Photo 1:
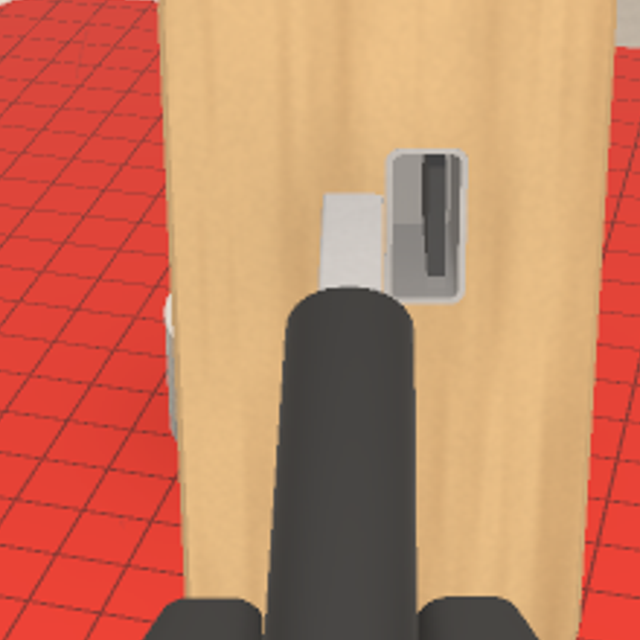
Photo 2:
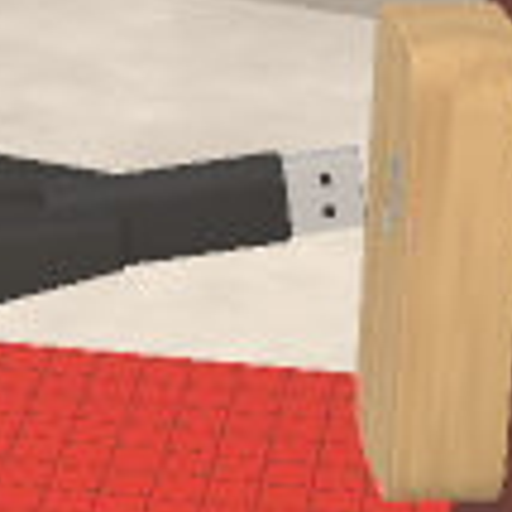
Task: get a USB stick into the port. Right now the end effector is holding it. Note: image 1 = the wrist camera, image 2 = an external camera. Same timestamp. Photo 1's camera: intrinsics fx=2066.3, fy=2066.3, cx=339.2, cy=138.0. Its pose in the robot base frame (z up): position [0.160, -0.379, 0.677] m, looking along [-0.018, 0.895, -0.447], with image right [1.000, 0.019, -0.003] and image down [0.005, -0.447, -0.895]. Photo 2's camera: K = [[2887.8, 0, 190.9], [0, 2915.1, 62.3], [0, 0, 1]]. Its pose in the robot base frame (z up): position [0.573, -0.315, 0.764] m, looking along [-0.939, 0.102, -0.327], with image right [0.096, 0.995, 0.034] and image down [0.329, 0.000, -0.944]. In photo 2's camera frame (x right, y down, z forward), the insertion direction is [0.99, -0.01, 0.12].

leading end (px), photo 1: [353, 255]
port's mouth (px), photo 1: [425, 227]
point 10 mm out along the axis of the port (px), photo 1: [431, 293]
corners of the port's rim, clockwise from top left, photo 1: [392, 154], [461, 154], [457, 297], [391, 298]
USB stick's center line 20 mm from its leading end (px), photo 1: [347, 438]
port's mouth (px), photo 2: [390, 196]
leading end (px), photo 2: [361, 185]
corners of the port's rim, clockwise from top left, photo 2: [390, 151], [396, 163], [391, 241], [385, 228]
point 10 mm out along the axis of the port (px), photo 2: [327, 196]
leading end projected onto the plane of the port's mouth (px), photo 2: [384, 184]
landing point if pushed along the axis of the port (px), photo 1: [352, 232]
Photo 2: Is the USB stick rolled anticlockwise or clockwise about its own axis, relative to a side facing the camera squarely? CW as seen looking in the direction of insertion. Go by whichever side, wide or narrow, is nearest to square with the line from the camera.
clockwise
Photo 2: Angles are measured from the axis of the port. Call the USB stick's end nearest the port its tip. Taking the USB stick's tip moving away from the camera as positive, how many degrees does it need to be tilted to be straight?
5°
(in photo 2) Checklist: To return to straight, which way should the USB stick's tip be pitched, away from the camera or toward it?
The tip should be pitched 5° away from the camera.
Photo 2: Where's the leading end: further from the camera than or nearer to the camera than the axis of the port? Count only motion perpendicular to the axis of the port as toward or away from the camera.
further
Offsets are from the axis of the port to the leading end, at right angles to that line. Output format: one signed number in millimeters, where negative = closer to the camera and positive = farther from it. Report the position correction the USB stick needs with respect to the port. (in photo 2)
-5
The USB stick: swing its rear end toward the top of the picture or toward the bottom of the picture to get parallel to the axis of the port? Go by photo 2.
up
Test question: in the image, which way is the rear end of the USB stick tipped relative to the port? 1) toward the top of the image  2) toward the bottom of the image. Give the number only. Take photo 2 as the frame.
2
